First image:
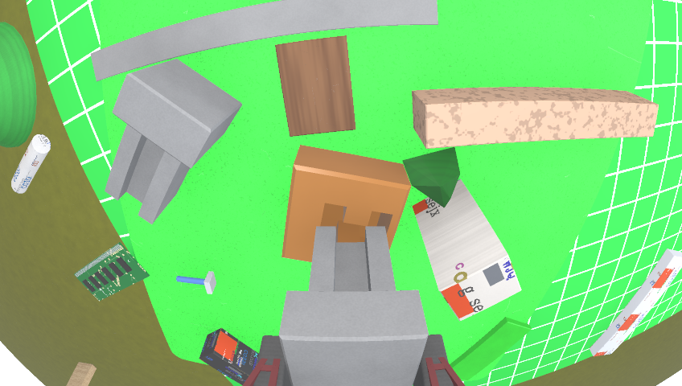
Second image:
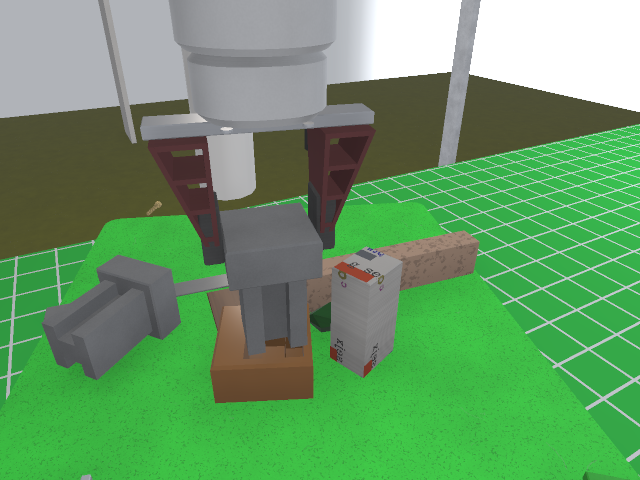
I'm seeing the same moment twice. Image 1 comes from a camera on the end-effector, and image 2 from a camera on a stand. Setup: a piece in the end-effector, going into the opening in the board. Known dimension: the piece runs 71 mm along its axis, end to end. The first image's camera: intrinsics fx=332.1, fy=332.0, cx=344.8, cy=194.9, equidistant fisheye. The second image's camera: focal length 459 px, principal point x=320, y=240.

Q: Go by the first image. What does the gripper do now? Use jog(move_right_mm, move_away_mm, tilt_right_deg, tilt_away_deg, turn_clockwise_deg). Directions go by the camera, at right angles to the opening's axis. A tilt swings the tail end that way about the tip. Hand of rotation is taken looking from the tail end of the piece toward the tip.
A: jog(1.1, -4.2, 0, 0, 11)
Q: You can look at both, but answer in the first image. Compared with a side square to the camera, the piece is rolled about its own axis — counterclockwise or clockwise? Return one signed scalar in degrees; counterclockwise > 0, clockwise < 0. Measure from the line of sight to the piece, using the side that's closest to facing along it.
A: -1
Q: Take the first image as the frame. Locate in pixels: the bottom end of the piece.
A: x=350, y=253
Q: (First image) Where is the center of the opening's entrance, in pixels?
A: x=352, y=236
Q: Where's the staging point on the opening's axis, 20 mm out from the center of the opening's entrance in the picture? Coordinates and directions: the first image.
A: x=352, y=261
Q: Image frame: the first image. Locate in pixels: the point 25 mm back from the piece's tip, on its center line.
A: x=351, y=287
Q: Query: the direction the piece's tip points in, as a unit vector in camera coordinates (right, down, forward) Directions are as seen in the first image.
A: [0.00, -0.49, 0.87]
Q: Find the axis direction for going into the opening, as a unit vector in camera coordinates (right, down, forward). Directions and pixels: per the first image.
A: [0.00, -0.49, 0.87]
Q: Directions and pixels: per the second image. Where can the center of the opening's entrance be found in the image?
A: x=274, y=337
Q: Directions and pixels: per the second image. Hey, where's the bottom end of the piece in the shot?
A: x=273, y=331
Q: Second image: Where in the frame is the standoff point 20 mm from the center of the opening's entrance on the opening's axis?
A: x=272, y=311
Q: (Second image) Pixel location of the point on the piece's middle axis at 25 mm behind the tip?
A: x=271, y=296
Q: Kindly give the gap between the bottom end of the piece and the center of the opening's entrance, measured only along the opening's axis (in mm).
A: 8.7
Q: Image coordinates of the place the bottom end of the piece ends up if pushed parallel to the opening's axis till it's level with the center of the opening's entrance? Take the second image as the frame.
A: x=273, y=342
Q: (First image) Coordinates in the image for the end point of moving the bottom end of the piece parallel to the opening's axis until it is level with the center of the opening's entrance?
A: x=350, y=242
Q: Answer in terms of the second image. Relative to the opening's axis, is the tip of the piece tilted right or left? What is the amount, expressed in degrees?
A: 0°
